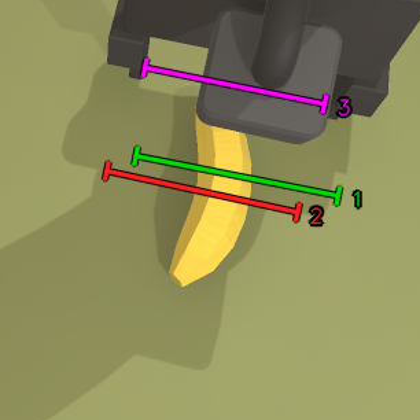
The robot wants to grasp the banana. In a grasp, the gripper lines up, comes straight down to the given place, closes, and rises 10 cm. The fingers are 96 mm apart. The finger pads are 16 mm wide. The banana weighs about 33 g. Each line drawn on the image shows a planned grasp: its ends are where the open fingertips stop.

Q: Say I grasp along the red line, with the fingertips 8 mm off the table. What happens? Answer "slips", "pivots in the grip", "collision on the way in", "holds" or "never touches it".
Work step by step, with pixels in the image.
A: Open fingertips: (106, 170) and (297, 212)
Way in: clear.
The fingers overlap it by 15 mm from their tips.
Width at the pads: 26 mm
Once gripped, the pads press on it head-on.
Weight: about 33 g
Center of mass: (216, 186), 4 mm horizontally from the middle of where it's gripped
The pads can hold that.
Answer: holds
